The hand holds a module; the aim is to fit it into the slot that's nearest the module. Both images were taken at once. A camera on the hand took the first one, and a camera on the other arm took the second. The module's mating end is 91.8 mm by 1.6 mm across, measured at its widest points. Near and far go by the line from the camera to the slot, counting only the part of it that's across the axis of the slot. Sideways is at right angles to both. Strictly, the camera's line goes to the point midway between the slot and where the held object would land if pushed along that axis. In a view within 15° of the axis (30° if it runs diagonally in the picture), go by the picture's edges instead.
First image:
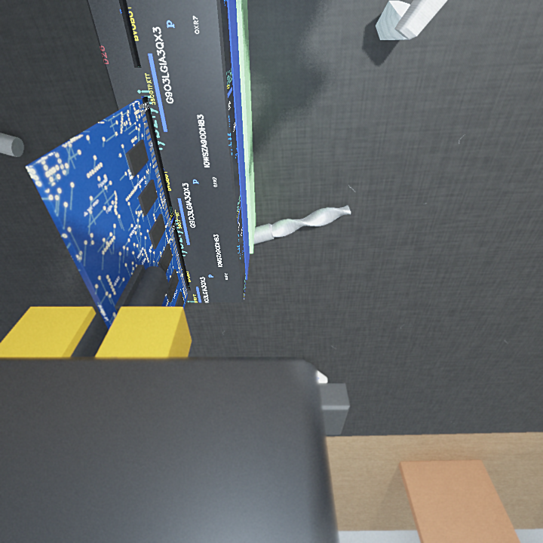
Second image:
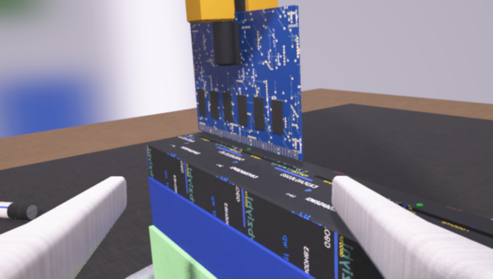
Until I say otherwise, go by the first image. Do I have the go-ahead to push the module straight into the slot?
Yes. It's lined up and straight, so guide it straight in.
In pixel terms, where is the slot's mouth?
(171, 213)
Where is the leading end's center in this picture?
(168, 218)
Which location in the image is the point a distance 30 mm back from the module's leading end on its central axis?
(146, 259)
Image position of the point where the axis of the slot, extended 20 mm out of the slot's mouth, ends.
(158, 238)
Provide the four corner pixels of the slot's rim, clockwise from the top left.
(142, 101), (148, 101), (190, 288), (185, 288)
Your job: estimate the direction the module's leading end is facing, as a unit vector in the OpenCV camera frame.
[0.00, -0.63, 0.77]
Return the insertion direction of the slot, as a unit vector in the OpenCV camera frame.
[0.00, -0.63, 0.78]
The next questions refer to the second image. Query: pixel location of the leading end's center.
(242, 142)
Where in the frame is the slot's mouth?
(242, 151)
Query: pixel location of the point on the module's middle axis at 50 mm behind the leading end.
(236, 39)
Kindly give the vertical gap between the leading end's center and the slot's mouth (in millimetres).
4 mm
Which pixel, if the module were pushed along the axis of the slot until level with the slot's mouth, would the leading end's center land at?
(242, 151)
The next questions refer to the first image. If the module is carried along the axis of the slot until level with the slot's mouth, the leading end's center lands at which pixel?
(170, 213)
